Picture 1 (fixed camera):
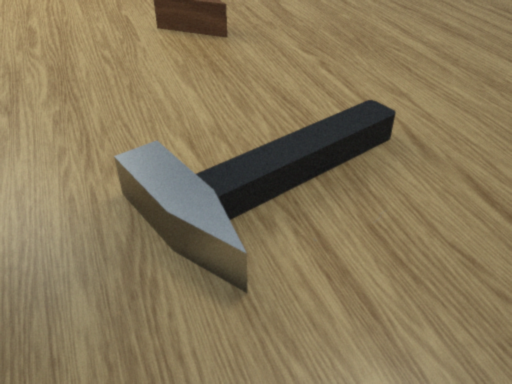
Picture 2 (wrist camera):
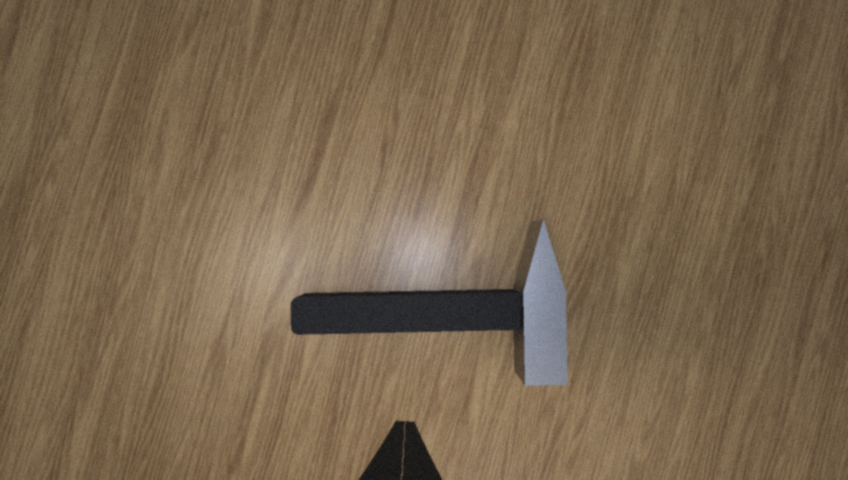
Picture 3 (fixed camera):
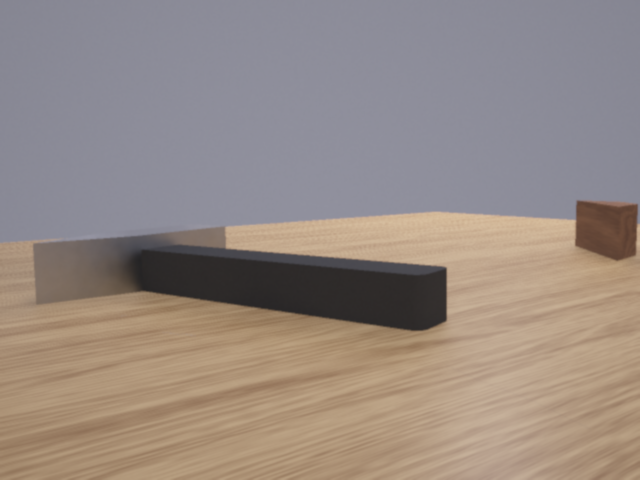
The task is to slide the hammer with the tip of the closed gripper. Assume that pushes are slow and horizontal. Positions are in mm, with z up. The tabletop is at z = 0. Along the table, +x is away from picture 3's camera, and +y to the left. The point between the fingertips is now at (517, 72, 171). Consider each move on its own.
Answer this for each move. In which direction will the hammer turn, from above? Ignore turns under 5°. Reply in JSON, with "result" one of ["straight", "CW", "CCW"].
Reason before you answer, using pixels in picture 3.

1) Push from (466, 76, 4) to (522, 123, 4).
Center of mass: (158, 259)
Path: (284, 309) to (202, 288)
Looking along the push, its line passes 1 mm right of the center of mass.
The fingertip meets that side 75° from head-on, so it slides along it, and the force ends up right of the center of mass.
That turns it counterclockwise.
Answer: {"result": "CCW"}

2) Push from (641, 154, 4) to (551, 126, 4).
Center of mass: (158, 259)
Path: (187, 258) to (206, 279)
Looking along the push, its line passes 25 mm left of the center of mass.
Pushing on the left turns it clockwise.
Answer: {"result": "CW"}

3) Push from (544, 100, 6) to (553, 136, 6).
Center of mass: (158, 259)
Path: (249, 279) to (188, 277)
Looking along the push, its line passes 1 mm left of the center of mass.
The fingertip meets that side 68° from head-on, so it slides along it, and the force ends up left of the center of mass.
That turns it clockwise.
Answer: {"result": "CW"}

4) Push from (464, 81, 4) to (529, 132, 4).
Center of mass: (158, 259)
Path: (272, 311) to (188, 286)
The line of the push goes through the center of mass.
The fingertip meets that side 74° from head-on, so it slides along it, and the force ends up right of the center of mass.
That turns it counterclockwise.
Answer: {"result": "CCW"}

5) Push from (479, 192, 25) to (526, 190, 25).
Center of mass: (158, 259)
Path: (35, 262) to (77, 249)
Looking along the push, its line passes 33 mm left of the center of mass.
Pushing on the left turns it clockwise.
Answer: {"result": "CW"}
